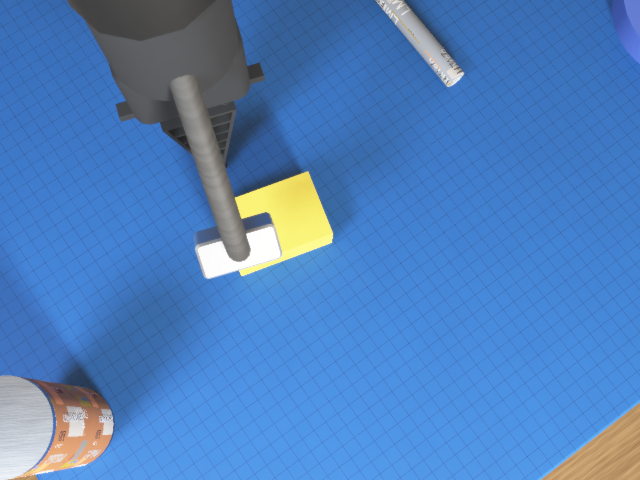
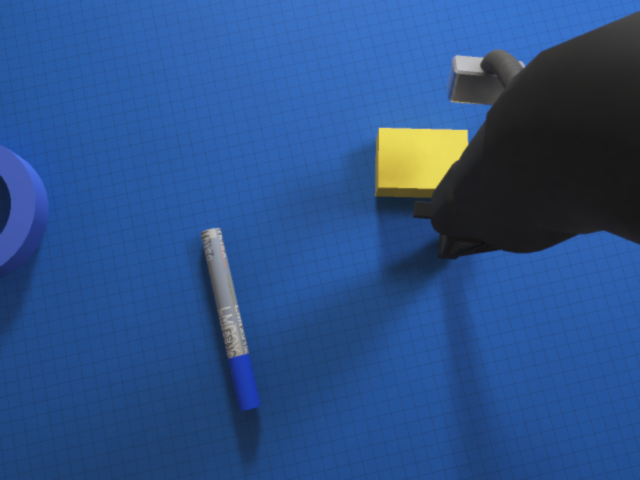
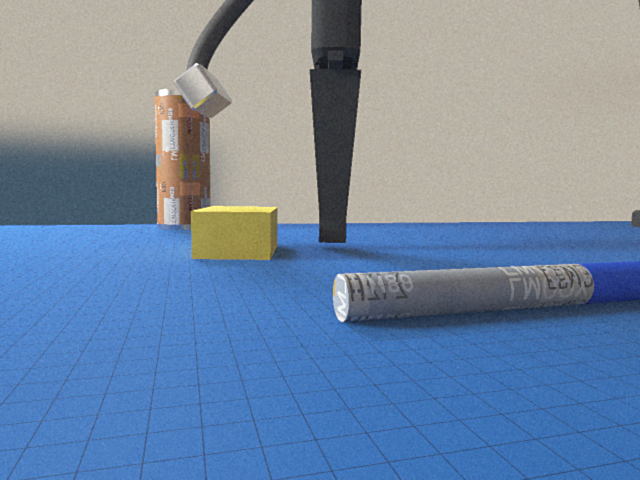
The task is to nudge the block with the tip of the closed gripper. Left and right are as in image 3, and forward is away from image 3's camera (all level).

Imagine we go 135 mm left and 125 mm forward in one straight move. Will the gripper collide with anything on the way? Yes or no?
Yes
